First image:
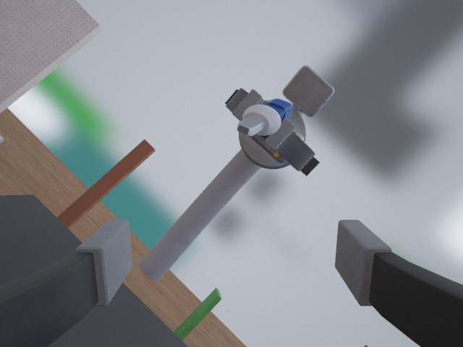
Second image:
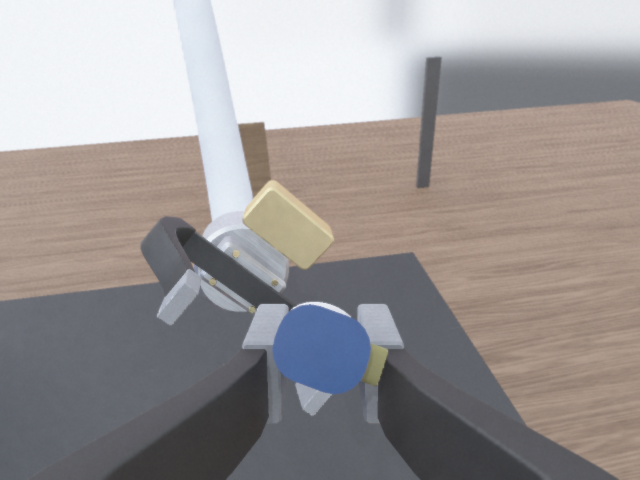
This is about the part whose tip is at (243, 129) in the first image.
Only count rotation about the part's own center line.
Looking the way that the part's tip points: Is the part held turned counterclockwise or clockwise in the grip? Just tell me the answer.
clockwise
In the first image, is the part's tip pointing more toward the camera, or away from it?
toward
